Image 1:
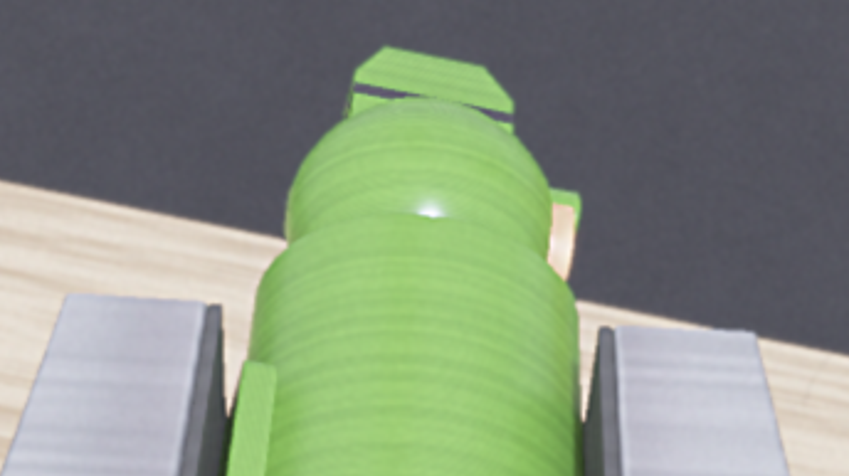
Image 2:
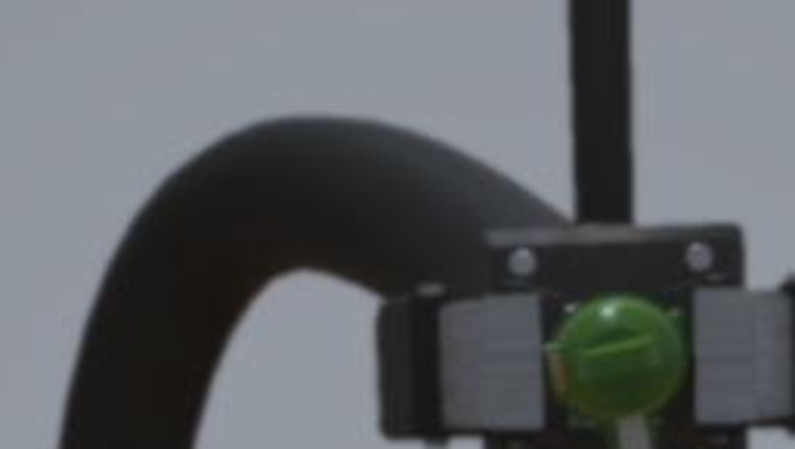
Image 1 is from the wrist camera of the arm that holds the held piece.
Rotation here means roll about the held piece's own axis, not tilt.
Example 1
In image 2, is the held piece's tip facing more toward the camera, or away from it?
toward

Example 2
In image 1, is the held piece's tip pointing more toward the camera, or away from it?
away

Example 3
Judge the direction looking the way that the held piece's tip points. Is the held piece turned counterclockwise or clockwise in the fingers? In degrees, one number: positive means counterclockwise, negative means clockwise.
-10.8

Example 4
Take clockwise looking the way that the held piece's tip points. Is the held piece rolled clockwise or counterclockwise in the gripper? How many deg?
10.8 deg clockwise

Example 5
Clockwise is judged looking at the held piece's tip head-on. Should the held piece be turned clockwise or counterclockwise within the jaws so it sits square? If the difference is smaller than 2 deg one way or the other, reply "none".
clockwise
